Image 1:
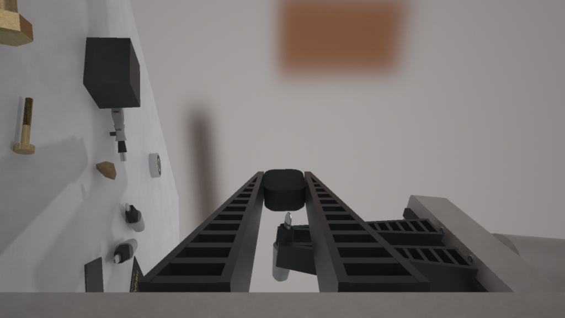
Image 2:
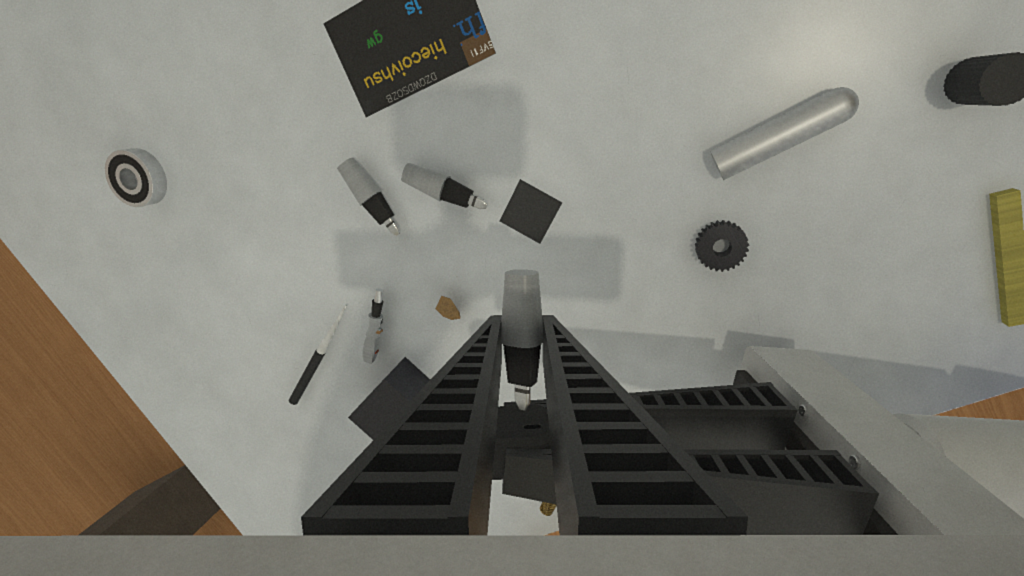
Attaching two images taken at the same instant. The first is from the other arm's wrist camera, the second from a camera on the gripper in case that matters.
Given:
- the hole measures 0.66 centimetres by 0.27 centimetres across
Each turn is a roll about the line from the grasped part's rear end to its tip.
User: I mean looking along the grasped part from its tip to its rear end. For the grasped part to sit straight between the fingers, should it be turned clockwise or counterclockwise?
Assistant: Clockwise

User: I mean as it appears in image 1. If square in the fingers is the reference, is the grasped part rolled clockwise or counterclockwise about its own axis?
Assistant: Counterclockwise

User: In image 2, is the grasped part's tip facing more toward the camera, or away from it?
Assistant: Away

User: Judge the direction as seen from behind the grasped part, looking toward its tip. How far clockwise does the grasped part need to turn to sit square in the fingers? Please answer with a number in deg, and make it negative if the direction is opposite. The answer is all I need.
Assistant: -27

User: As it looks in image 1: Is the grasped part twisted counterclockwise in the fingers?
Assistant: Yes
